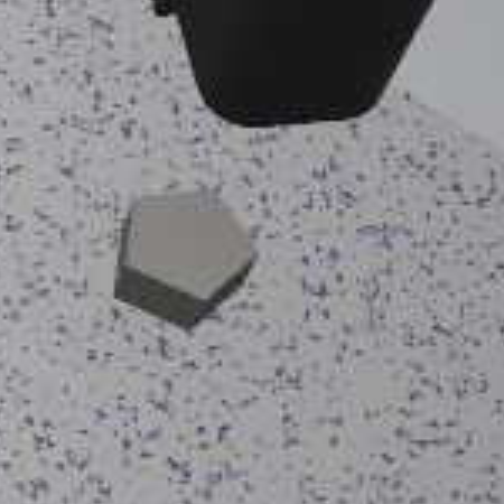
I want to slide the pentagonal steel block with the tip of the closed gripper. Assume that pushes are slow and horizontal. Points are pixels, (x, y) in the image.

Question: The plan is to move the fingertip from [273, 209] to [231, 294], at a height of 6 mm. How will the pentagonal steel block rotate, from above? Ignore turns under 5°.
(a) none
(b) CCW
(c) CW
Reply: c

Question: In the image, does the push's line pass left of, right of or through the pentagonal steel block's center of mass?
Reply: Right of it

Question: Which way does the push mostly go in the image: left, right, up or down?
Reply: down
